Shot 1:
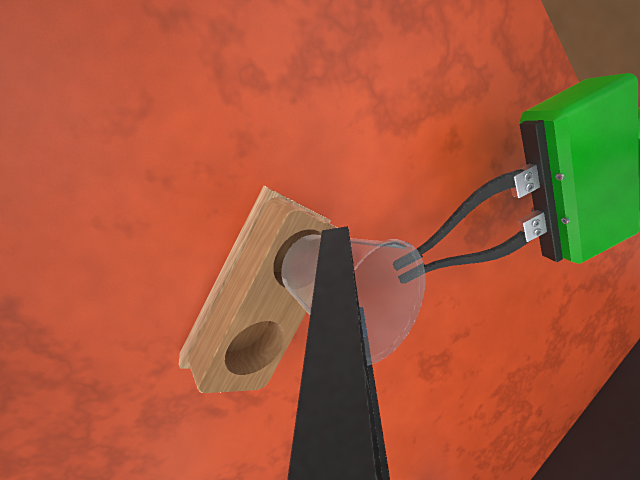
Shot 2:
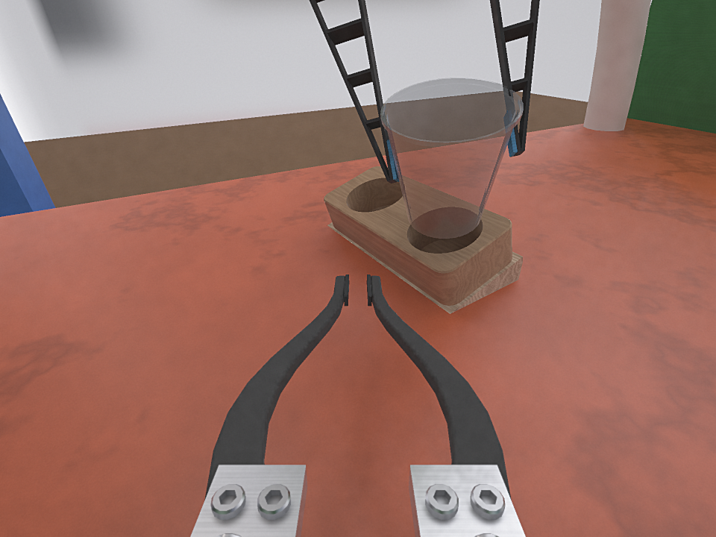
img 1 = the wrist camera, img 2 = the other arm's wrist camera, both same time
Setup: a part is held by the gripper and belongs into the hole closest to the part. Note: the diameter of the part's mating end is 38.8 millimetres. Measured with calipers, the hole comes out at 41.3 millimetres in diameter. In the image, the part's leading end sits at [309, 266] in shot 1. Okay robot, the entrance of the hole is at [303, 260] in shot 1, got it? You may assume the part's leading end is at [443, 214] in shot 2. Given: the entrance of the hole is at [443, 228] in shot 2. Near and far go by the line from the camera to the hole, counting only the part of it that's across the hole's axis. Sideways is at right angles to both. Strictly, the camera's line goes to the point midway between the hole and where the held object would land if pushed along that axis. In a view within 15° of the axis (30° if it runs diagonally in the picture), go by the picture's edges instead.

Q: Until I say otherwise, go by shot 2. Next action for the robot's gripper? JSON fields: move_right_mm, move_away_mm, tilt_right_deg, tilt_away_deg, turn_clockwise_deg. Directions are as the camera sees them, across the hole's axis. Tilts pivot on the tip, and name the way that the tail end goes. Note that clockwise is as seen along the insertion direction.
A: {"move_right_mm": -1.1, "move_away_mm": -0.8, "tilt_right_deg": -8, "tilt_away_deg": 5, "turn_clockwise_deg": 0}
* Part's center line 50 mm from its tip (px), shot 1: [370, 296]
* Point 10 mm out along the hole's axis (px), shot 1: [311, 267]
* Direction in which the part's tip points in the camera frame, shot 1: [-0.60, -0.22, 0.77]
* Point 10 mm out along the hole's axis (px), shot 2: [441, 214]
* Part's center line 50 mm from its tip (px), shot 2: [448, 126]
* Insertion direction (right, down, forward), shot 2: [0.26, 0.72, 0.64]
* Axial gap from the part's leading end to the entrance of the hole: 9.3 mm
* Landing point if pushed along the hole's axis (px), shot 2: [445, 227]
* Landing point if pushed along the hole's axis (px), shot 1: [301, 259]
